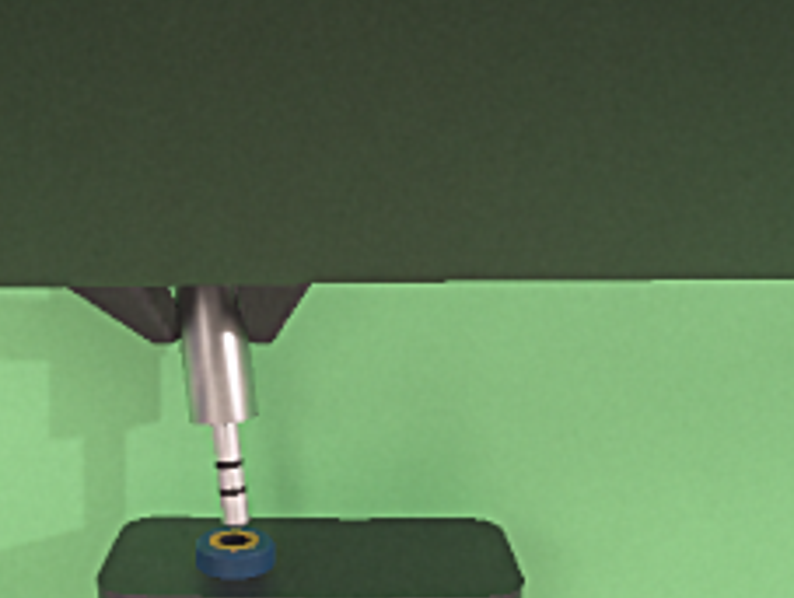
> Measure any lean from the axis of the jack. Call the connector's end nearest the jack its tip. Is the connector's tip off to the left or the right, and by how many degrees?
The right, 5°
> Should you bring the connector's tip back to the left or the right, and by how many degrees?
The left, 5°
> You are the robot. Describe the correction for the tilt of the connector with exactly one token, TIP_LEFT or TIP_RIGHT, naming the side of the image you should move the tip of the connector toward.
TIP_LEFT
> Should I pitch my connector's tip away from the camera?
Yes.
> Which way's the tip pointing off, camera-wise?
Toward the camera.
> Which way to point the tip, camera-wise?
Away from the camera.
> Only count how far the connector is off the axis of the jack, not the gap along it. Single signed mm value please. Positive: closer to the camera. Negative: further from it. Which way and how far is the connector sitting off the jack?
-2.1
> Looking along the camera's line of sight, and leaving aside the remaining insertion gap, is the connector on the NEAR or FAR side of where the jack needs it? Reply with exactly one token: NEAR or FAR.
FAR
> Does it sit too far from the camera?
Yes.
